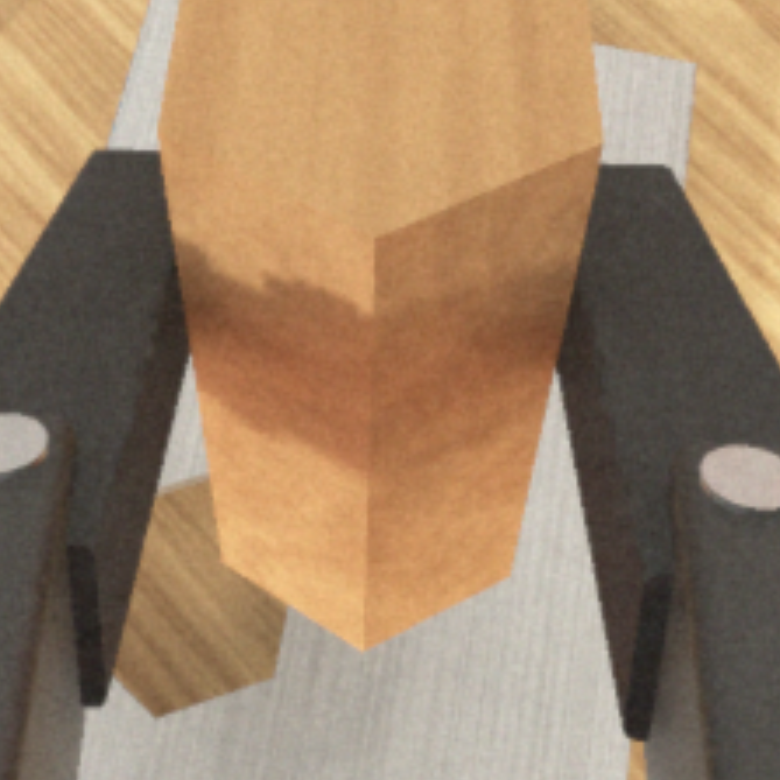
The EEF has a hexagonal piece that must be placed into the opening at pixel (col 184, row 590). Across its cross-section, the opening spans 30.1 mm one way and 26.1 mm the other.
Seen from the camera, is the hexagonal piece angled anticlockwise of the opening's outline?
Yes

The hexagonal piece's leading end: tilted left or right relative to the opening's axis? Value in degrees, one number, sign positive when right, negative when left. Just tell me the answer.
3.4

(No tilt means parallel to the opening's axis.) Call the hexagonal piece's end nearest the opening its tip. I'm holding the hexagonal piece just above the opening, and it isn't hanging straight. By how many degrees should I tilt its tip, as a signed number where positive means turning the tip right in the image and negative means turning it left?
-3.4°

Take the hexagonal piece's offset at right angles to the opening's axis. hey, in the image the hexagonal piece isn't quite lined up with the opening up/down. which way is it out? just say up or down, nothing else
up

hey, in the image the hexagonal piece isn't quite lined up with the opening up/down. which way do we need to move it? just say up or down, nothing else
down

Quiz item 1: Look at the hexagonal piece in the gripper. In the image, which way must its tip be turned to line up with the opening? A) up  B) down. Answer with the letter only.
A

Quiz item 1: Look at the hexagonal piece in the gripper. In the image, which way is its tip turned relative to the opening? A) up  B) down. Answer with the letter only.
B

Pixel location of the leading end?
[367, 493]

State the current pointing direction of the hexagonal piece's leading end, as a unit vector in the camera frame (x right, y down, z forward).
[0.03, 0.67, 0.75]

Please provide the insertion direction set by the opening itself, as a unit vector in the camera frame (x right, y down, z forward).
[-0.03, 0.41, 0.91]

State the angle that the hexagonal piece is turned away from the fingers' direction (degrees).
67.4

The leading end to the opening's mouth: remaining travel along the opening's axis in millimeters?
Unclear from nearly end-on: about 43 to 62 mm. A look from the side would settle it.

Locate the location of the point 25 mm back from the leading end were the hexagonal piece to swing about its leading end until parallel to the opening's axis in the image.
[395, 438]

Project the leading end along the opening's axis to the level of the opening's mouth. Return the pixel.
[335, 557]

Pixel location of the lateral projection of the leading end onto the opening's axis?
[164, 537]
